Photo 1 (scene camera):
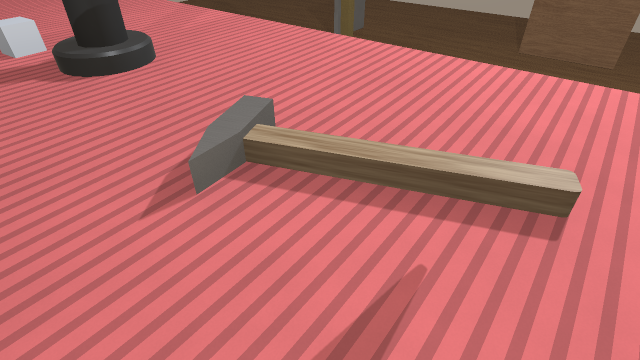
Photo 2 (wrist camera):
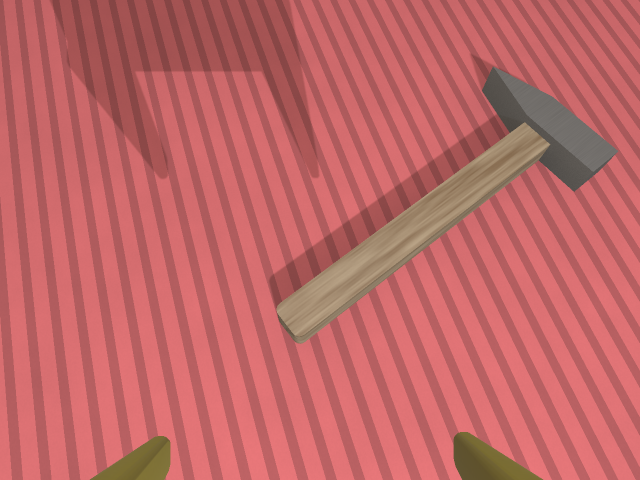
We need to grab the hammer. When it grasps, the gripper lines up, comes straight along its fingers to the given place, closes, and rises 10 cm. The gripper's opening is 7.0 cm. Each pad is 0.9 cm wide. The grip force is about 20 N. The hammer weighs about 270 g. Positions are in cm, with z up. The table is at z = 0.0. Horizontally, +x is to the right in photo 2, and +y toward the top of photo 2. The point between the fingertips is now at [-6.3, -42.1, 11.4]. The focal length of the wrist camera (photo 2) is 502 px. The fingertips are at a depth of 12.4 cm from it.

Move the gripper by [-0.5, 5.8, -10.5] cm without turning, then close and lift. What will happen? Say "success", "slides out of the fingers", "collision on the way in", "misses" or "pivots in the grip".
slides out of the fingers
